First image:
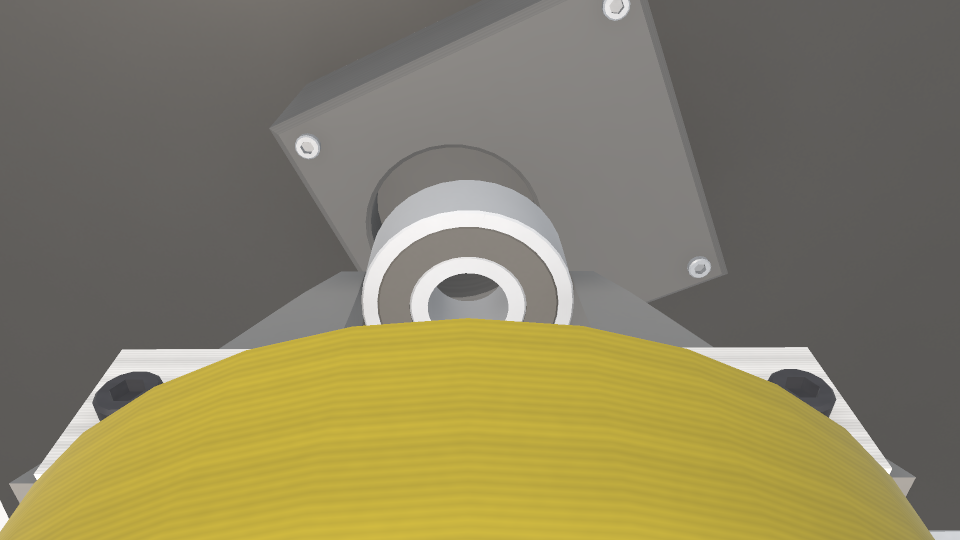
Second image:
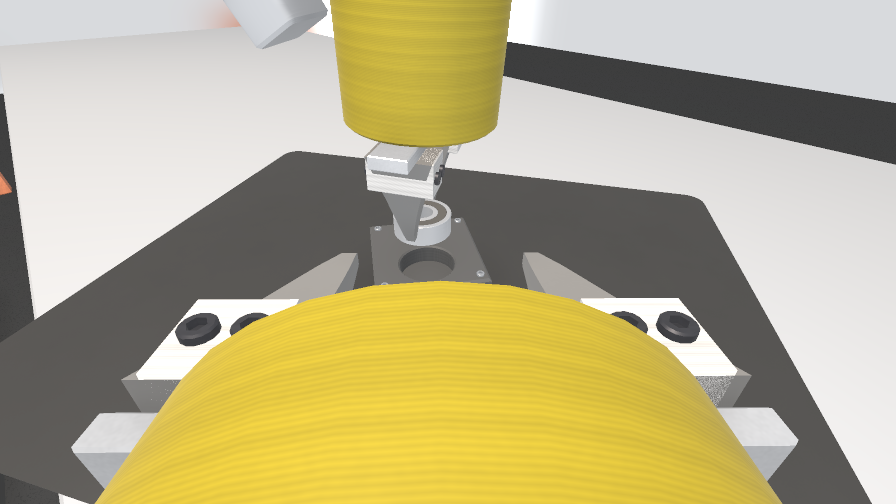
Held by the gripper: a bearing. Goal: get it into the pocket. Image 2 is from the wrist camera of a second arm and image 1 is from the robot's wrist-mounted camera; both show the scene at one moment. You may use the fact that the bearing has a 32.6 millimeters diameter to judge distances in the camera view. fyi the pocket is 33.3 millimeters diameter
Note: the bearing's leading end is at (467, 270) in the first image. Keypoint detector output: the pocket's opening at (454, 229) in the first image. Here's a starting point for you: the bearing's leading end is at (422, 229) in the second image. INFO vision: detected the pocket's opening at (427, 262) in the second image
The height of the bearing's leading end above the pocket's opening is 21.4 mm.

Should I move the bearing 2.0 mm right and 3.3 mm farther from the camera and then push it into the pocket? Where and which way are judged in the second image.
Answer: No. That move goes the wrong way. Move the bearing 2.0 mm right and 3.3 mm closer to the camera. Then slide it straight in.
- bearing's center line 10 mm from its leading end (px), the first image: (468, 302)
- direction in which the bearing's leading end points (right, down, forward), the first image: [-0.02, -0.50, 0.87]
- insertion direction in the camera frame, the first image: [-0.02, -0.50, 0.87]
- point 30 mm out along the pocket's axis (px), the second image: (426, 219)
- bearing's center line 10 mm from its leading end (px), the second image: (422, 214)
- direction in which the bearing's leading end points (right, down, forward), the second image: [-0.01, 0.81, 0.59]
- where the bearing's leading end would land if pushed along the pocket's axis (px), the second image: (423, 259)
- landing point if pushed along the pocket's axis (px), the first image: (467, 216)
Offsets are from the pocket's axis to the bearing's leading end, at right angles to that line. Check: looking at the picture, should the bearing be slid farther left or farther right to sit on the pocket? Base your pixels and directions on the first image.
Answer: Farther left
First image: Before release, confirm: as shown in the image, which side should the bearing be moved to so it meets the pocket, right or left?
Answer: Left
